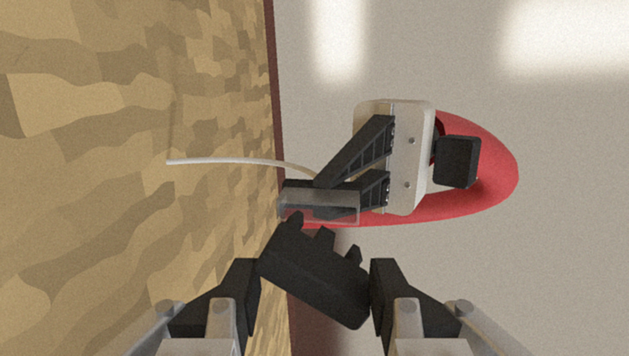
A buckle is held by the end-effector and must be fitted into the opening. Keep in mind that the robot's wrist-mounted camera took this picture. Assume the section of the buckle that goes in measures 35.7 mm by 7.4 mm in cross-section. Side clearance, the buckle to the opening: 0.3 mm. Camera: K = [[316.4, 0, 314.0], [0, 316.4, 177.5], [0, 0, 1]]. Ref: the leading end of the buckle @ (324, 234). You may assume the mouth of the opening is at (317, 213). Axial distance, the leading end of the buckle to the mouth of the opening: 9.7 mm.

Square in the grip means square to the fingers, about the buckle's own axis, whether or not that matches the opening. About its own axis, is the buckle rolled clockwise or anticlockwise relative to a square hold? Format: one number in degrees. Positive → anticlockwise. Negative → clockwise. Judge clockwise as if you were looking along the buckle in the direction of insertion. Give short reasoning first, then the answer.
Across its leading end, its midline runs from (293, 216) to (355, 253)
Square in the fingers, that would run from (288, 232) to (361, 237)
So it's rolled about 30° clockwise
So: -30
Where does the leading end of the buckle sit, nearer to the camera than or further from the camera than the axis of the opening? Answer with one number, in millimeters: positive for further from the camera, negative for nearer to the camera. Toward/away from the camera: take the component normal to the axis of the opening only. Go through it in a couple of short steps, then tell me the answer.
Leading end at (324, 234), opening at (317, 213)
Gap along the axis ≈ 9.7 mm
Pushed straight in, it lands at (326, 225)
Its miss has a component of 9.5 px further from the camera
Scale that way ≈ 1.95 px/mm
Offset = 9.5 / 1.95 = 4.9 mm
So: 4.9
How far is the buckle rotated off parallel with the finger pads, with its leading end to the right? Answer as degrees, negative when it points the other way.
8
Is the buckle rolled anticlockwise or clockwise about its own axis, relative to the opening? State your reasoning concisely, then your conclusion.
Across its leading end, its midline runs from (293, 216) to (355, 253)
Matched to the opening, that would run from (288, 232) to (361, 237)
So it's rolled about 30° clockwise
So: Clockwise
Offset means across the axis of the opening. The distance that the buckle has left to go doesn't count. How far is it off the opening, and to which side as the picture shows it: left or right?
5.6 mm to the right
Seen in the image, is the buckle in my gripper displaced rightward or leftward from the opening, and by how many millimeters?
Rightward, 5.6 mm
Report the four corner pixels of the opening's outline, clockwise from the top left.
(278, 202), (356, 207), (356, 223), (279, 218)
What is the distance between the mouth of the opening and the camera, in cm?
14.7 cm
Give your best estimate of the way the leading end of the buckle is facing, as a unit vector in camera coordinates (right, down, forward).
[0.13, -0.27, 0.95]
